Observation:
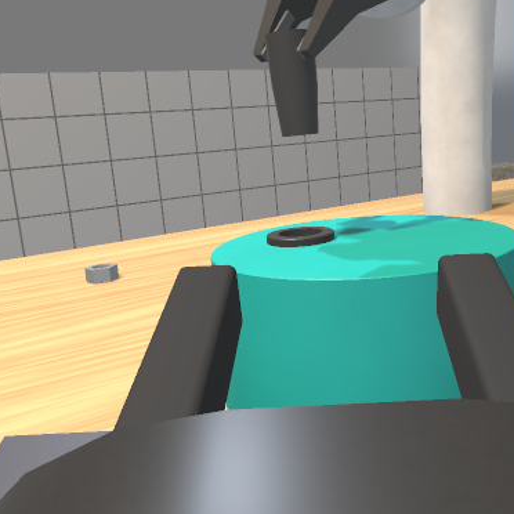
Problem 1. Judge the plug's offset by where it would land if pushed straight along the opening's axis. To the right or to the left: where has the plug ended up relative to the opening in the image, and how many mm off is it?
To the right, 3 mm

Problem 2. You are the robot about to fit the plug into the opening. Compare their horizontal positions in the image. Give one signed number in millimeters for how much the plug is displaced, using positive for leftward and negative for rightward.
-3 mm

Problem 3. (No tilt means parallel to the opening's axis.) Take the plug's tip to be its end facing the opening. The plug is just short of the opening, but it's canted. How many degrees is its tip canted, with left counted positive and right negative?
-2.0°
